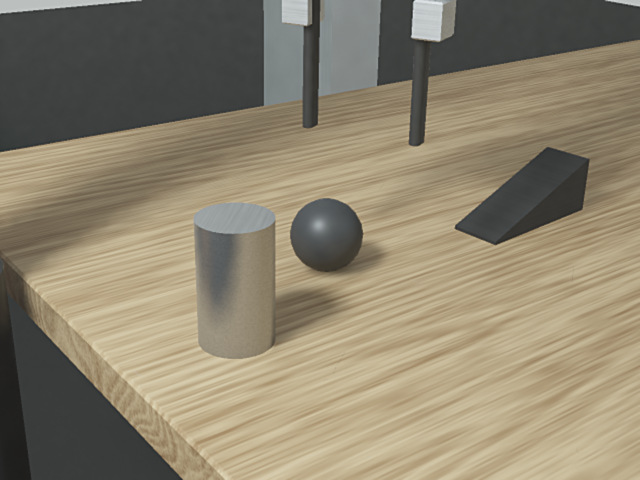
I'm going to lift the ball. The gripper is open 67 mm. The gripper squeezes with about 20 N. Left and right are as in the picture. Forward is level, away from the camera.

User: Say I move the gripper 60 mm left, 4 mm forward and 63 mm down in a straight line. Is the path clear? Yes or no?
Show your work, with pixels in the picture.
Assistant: Path of the gripper's tip: [361, 134] to [269, 221]
Height above the table: 89 mm to 26 mm
After 60 mm, a finger hits the ball at [341, 205].
Answer: No
